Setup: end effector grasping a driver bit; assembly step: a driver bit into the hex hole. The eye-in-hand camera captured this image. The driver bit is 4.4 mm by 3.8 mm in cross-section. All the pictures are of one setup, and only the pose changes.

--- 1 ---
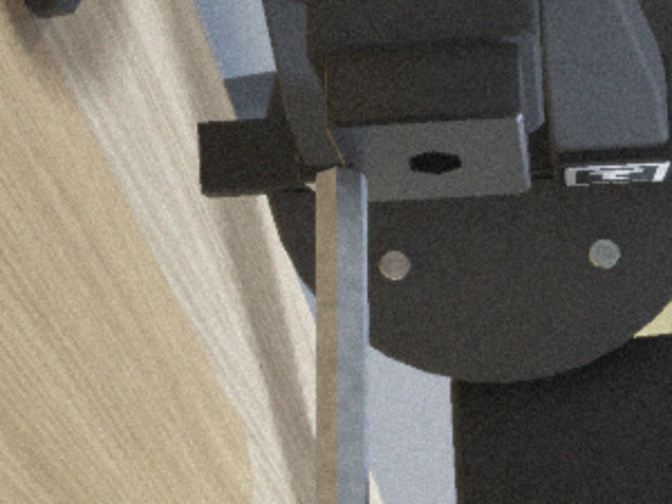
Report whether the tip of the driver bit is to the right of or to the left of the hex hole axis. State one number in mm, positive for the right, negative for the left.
-7.8
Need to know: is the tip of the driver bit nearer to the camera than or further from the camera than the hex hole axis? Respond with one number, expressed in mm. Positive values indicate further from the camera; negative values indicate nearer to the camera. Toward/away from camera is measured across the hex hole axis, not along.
+1.7
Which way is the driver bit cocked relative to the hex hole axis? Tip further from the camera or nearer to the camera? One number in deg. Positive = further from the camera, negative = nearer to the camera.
0
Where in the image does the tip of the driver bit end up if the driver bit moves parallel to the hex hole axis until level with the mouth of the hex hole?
[341, 170]

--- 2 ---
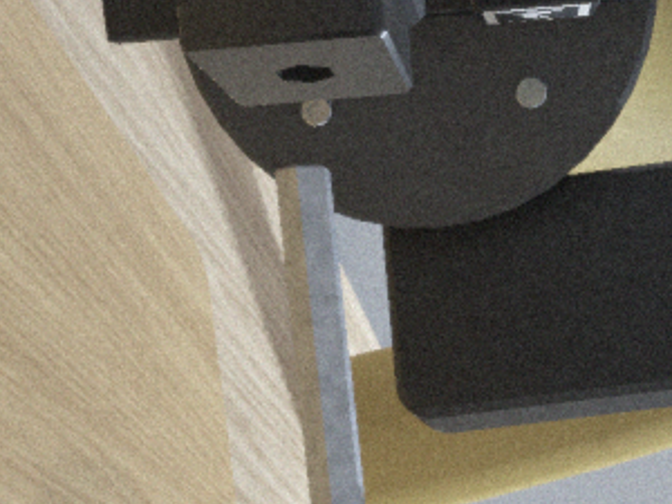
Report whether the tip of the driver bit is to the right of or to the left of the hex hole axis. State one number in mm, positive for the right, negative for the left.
-0.8
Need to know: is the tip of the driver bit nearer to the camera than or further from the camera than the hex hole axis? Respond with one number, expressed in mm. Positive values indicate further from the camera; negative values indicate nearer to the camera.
-2.7
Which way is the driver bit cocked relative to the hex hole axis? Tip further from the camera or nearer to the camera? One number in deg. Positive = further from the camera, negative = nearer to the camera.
-3
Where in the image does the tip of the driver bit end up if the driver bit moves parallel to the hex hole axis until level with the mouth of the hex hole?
[295, 63]

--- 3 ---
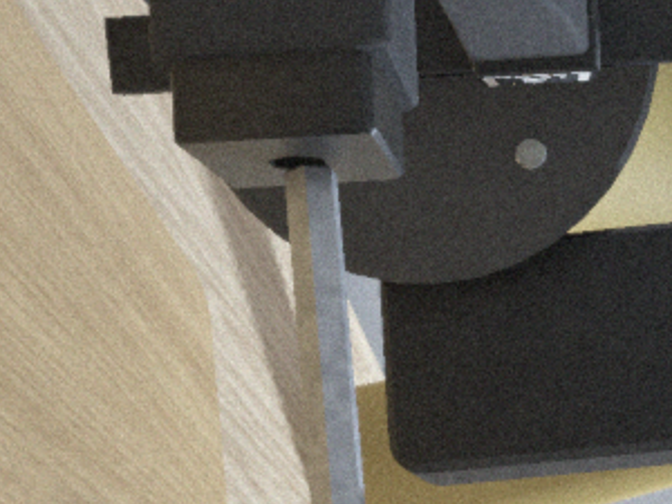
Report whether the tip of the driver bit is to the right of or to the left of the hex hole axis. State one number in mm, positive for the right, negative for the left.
+1.0
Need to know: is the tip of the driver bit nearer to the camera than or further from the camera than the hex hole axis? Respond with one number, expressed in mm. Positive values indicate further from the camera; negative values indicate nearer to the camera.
+0.3
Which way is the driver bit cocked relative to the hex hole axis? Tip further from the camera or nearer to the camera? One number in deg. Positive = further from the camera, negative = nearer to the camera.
+5
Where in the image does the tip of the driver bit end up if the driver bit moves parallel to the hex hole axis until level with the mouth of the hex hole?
[310, 164]

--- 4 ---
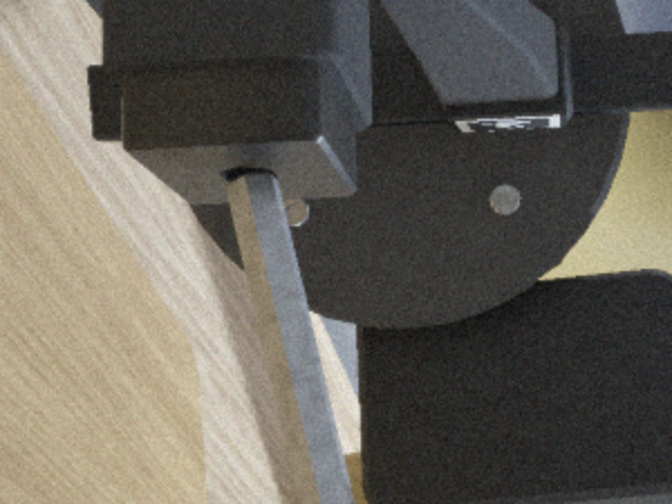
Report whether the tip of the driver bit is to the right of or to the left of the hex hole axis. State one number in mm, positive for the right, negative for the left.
+0.2
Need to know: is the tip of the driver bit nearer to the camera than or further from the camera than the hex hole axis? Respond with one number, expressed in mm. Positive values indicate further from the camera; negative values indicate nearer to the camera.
-1.4
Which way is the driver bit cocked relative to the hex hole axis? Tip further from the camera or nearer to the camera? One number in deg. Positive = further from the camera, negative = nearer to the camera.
+3
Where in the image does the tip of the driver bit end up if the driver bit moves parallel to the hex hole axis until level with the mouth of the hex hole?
[251, 170]

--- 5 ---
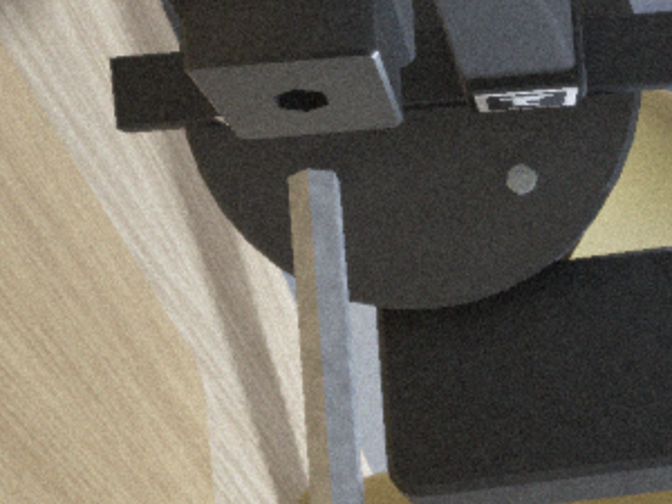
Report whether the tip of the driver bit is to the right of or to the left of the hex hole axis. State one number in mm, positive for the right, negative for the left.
+0.7
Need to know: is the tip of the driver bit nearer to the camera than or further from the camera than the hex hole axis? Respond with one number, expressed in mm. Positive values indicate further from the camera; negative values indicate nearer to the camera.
-0.8
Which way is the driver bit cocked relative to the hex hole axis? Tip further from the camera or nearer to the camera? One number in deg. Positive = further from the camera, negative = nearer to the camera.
+3
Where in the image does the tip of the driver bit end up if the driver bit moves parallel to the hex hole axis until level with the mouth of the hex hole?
[310, 96]

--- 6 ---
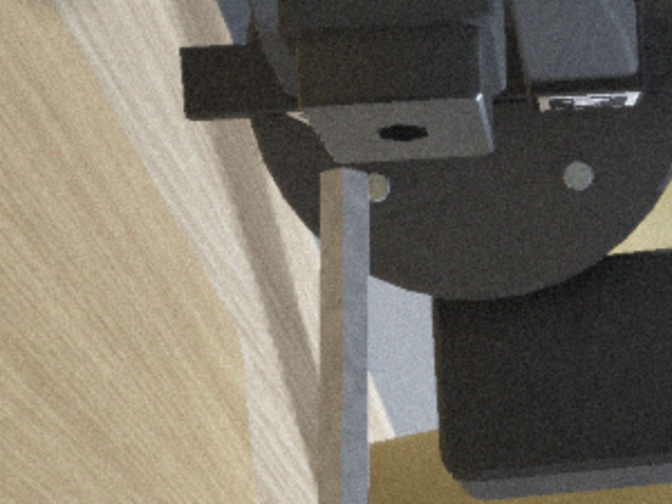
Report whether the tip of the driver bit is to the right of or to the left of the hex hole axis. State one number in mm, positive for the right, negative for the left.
-5.1
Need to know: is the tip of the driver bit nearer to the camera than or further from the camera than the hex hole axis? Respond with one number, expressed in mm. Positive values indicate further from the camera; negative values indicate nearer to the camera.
-4.9
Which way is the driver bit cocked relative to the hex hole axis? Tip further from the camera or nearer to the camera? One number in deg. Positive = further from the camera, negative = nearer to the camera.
+6
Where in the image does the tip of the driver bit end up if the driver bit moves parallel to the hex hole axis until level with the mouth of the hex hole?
[343, 114]

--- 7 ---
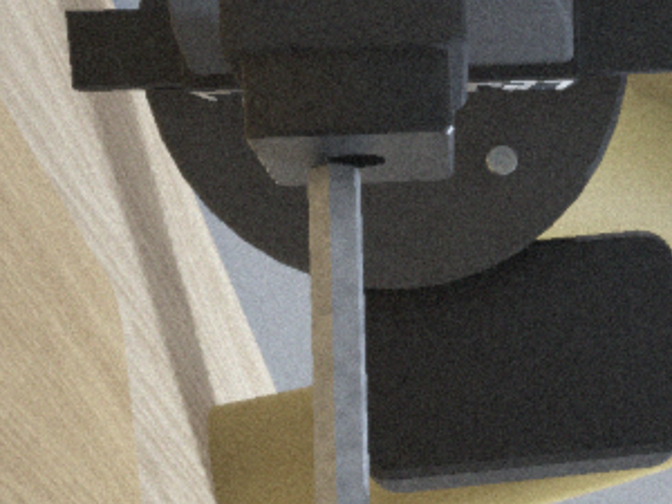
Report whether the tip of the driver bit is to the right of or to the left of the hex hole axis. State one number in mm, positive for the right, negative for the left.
-1.9
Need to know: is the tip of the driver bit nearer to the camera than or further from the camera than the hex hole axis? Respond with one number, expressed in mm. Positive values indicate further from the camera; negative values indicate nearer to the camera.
+1.4
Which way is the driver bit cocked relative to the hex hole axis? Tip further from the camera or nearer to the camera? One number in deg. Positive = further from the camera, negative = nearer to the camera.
+4
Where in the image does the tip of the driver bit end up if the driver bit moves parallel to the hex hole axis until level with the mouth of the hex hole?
[334, 165]

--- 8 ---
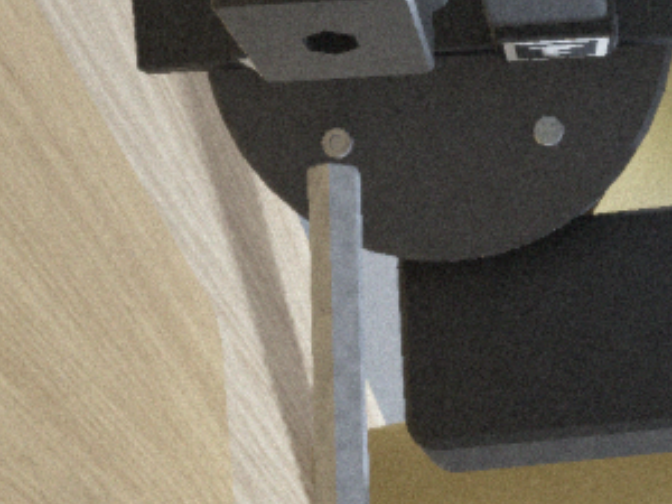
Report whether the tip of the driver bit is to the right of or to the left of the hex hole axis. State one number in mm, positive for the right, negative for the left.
0.0
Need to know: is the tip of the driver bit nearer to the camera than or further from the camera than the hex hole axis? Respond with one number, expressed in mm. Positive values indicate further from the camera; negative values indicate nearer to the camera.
0.0
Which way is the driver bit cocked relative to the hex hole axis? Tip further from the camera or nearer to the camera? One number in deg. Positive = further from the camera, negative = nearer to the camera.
0
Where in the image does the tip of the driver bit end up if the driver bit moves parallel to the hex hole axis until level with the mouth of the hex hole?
[331, 42]
